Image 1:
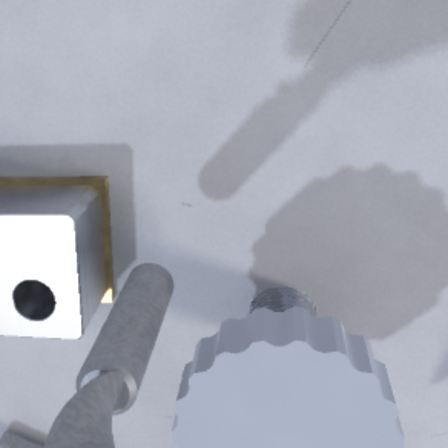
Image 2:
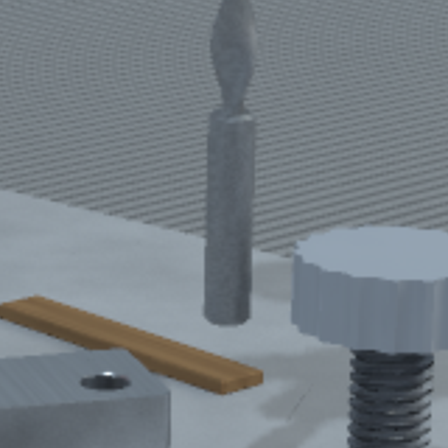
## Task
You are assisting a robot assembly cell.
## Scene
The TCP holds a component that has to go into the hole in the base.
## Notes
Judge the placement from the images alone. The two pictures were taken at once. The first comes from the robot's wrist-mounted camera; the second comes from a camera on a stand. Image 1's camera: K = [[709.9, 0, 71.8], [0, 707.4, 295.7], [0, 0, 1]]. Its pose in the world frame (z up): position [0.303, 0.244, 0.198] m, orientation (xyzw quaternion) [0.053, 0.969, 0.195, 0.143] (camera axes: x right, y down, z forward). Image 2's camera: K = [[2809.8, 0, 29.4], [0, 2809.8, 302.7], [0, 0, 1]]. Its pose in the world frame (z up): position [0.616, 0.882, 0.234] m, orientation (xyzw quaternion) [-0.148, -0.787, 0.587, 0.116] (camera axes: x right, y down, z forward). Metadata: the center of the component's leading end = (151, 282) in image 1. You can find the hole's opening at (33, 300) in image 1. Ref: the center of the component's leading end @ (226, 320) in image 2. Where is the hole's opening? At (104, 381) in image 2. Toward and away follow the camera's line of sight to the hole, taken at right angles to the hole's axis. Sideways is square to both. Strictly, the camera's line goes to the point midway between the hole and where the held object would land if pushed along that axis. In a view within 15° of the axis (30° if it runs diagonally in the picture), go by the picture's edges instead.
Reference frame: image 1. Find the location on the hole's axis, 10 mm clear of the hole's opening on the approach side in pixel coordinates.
(21, 316)
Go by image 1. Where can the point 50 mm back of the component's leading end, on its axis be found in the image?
(105, 389)
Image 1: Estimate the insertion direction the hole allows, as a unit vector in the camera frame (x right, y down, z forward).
[0.26, -0.39, 0.88]
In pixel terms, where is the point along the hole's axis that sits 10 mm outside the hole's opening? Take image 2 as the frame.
(105, 340)
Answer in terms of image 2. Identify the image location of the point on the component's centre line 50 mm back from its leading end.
(232, 115)
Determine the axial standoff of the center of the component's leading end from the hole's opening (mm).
9 mm
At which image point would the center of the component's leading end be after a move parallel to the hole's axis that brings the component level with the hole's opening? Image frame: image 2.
(225, 358)
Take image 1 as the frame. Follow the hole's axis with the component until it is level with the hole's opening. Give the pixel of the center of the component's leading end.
(156, 269)
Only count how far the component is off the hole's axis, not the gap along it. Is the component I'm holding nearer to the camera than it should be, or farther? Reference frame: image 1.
It's nearer than it should be.
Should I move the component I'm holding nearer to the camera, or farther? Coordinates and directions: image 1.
I should move it farther.
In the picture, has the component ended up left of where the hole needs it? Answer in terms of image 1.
No
